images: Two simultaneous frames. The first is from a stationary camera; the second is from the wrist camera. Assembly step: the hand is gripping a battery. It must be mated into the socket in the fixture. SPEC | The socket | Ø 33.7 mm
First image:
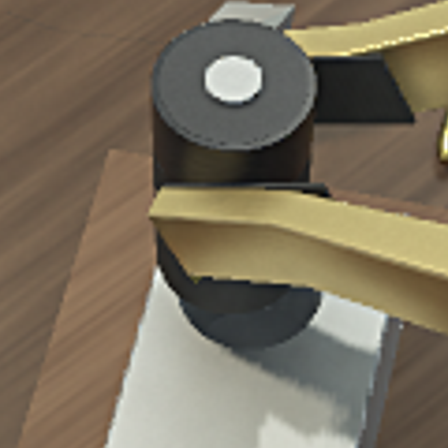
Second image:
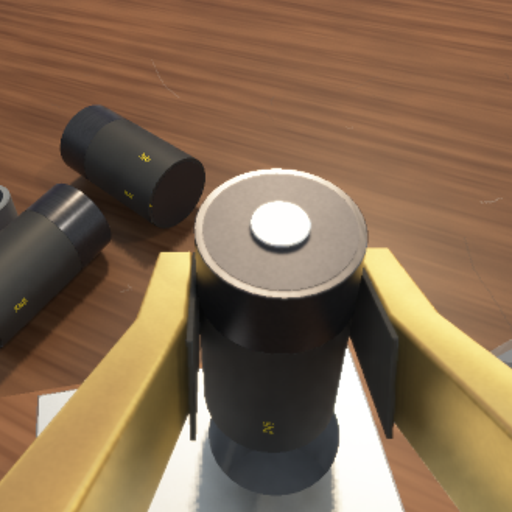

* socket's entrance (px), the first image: (250, 284)
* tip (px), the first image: (230, 252)
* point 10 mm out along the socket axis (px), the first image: (248, 262)
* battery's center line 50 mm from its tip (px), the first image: (232, 116)
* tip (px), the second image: (269, 389)
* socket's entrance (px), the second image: (273, 430)
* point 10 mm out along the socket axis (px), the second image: (272, 410)
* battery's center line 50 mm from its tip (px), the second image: (277, 263)
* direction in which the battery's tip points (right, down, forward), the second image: [0.04, 0.71, 0.70]
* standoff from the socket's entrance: 12 mm
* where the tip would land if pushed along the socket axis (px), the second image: (271, 415)
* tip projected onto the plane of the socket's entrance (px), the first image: (232, 280)

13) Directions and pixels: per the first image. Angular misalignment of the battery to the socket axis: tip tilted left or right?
left

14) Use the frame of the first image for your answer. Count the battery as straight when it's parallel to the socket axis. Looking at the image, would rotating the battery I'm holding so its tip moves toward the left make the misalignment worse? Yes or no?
Yes

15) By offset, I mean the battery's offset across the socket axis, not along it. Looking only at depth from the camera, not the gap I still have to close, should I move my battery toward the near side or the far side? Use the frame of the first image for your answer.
Toward the near side.

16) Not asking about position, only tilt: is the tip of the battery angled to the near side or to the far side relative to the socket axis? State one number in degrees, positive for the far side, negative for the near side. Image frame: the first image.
-3

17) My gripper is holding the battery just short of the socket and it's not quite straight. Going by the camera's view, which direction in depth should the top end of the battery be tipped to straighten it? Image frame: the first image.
Toward the camera

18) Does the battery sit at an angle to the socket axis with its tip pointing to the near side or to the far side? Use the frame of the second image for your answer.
far side

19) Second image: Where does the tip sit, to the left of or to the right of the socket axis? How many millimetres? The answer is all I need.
0 mm
